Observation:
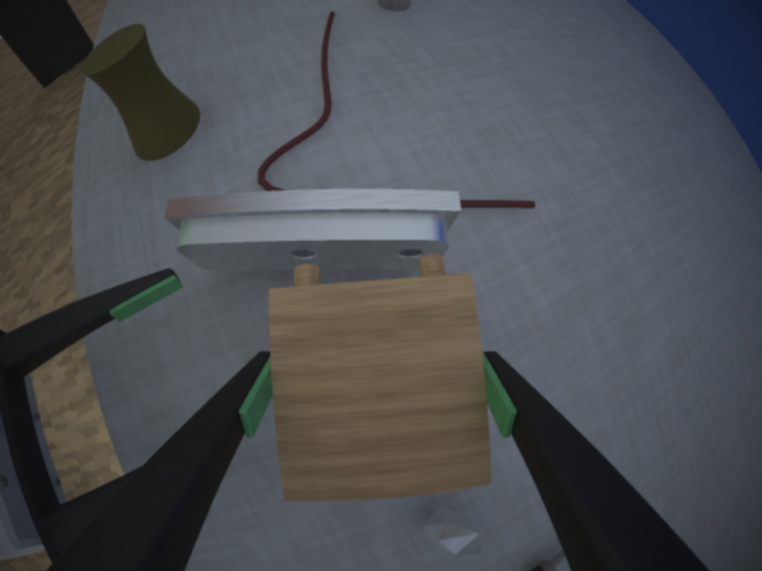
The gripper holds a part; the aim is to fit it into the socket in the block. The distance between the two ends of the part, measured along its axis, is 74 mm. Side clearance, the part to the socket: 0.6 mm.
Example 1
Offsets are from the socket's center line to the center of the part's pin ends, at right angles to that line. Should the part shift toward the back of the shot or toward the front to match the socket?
Toward the back
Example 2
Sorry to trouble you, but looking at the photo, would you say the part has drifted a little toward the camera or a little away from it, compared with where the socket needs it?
toward
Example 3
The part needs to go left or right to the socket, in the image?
Left
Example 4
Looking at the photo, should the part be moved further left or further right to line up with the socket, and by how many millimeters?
Further left, 4 mm
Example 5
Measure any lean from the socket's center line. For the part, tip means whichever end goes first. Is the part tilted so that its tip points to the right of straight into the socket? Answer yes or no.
no
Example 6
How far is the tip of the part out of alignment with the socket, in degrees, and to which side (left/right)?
3 degrees, left
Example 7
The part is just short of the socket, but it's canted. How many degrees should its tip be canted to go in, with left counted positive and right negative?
-3°
